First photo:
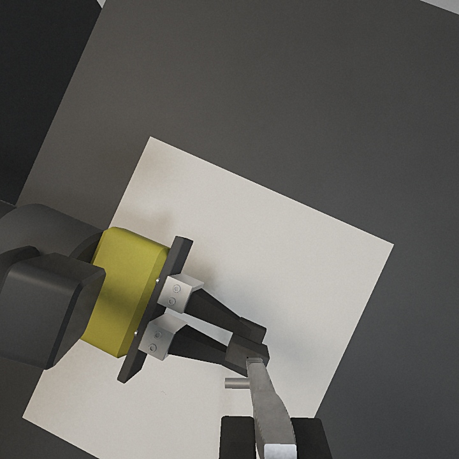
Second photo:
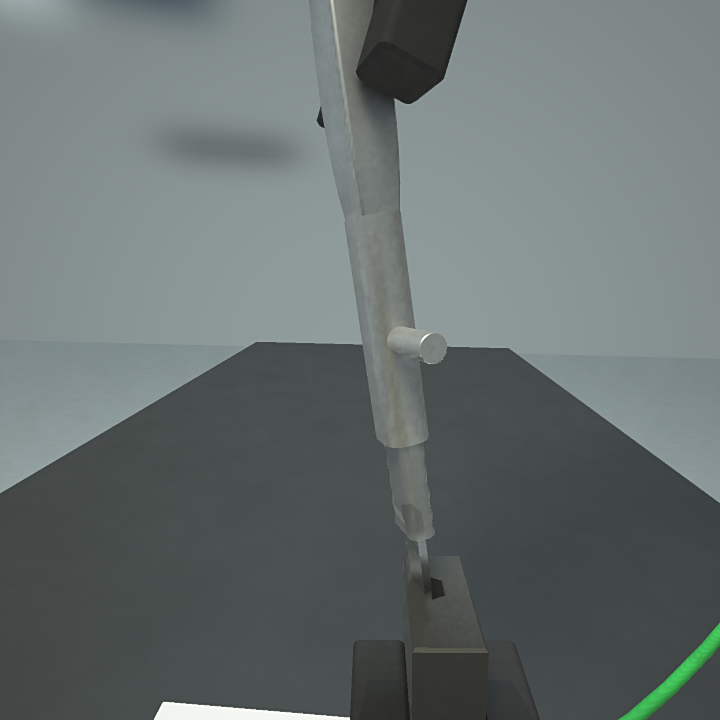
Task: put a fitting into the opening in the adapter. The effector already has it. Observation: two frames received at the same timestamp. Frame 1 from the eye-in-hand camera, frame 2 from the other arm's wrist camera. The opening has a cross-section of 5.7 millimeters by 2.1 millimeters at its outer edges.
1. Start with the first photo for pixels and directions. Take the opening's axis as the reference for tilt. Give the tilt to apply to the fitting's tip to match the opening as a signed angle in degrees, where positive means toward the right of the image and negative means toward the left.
+2.8°
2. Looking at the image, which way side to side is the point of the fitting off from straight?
Left
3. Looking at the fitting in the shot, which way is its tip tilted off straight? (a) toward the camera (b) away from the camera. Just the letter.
b
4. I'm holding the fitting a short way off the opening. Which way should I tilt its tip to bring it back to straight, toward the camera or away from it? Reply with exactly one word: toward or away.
toward
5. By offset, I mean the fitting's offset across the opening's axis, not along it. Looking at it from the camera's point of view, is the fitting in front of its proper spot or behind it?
front
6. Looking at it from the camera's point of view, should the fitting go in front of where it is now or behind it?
behind
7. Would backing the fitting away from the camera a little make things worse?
No
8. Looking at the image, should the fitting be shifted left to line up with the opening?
Yes
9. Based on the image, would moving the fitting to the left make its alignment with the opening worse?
No
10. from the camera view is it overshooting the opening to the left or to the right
to the right
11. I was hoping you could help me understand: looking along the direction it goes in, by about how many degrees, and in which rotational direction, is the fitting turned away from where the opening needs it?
21.6° counterclockwise
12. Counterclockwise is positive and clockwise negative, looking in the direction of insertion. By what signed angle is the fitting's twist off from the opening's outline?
+21.6°
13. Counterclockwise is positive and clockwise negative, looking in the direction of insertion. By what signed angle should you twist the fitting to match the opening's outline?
-21.6°
